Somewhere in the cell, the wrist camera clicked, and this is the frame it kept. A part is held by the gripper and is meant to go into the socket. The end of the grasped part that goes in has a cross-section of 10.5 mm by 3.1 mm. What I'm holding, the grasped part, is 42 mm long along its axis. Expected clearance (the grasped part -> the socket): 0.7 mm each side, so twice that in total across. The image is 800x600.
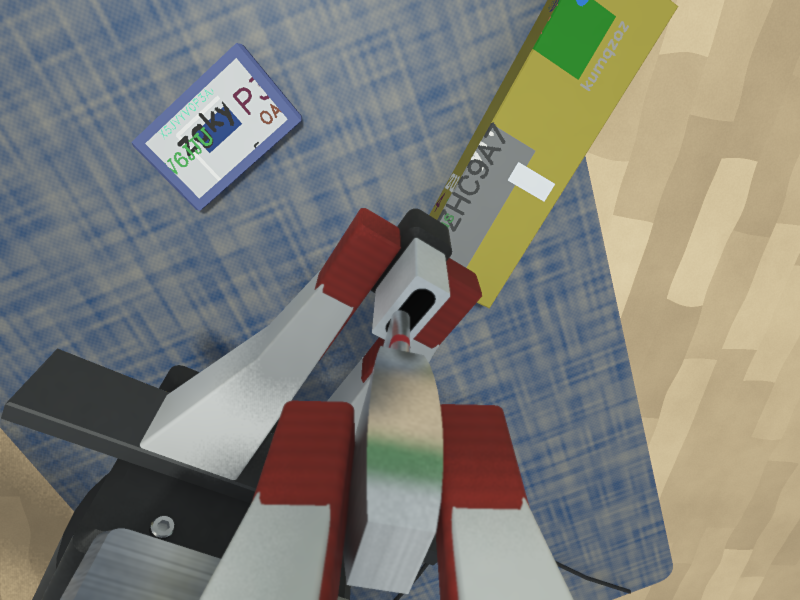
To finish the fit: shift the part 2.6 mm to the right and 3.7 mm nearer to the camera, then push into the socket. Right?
No. Tilt the part's tail end 7° further from the camera, pivoting on its tip. Roll it 19° clockwise, as seen from its tail end. Then make that move, and slide it straight in.

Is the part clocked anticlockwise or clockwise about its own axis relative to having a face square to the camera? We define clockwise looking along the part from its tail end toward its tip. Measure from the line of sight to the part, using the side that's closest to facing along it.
clockwise

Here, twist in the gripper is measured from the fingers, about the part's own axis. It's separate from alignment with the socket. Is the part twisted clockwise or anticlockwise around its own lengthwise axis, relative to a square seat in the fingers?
clockwise

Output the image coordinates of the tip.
x=395, y=334

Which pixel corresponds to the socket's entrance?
x=410, y=314

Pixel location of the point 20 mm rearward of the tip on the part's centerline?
x=393, y=412

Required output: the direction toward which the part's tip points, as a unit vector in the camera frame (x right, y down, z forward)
[0.00, -0.48, 0.88]

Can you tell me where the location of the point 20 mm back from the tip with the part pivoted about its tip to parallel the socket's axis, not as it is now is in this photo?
x=392, y=424

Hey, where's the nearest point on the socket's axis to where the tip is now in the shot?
x=410, y=318

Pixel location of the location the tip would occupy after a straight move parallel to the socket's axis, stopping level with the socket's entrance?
x=395, y=330
